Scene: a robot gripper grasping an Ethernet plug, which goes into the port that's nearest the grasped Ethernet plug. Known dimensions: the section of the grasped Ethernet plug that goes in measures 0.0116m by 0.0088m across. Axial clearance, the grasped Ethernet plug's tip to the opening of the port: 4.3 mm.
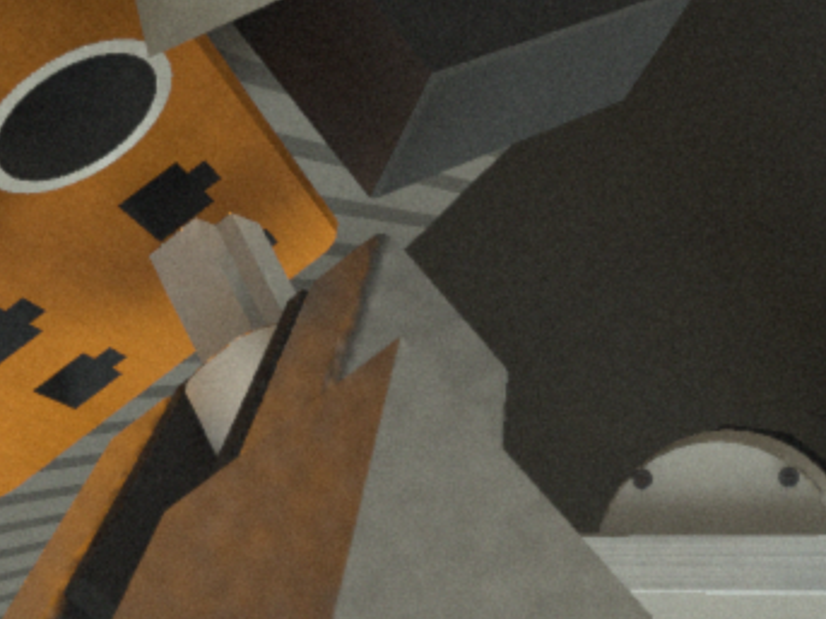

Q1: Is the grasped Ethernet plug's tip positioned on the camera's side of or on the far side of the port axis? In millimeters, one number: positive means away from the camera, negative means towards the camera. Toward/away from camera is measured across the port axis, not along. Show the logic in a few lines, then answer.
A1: Tip at [206, 247], port at [168, 203]
Gap along the axis ≈ 4.3 mm
Pushed straight in, it lands at [183, 216]
Its miss has a component of 19.6 px away from the camera
Scale that way ≈ 4.35 px/mm
Offset = 19.6 / 4.35 = 4.5 mm
Answer: 4.5
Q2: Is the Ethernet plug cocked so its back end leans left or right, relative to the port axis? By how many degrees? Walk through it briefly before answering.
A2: Tip at [206, 247]
10 mm back along its center line: [245, 324]
If it were straight, that would be at [261, 320]
The difference has a component of 15.1 px left
At about 9.74 px/mm, that's 15.1 / 9.74 = 1.6 mm
Its back end leans asin(1.6 / 10) = 9° that way, so its tip points right
Answer: 9° left
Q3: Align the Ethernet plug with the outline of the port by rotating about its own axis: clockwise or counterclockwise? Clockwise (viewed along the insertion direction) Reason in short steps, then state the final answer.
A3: Across its tip, its midline runs from [176, 272] to [236, 223]
Matched to the port, that would run from [169, 268] to [242, 227]
So it's rolled about 17° counterclockwise
Answer: clockwise
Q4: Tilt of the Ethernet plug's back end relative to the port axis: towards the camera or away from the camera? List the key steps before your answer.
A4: If it were straight, the Ethernet plug would be seen about 66° from end-on
It's seen about 60° from end-on
Its back end leans 66 - 60 = 6° towards the camera, so its tip points away from the camera
Answer: towards
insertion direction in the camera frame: [-0.61, -0.78, 0.16]
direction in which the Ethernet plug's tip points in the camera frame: [-0.47, -0.83, 0.28]
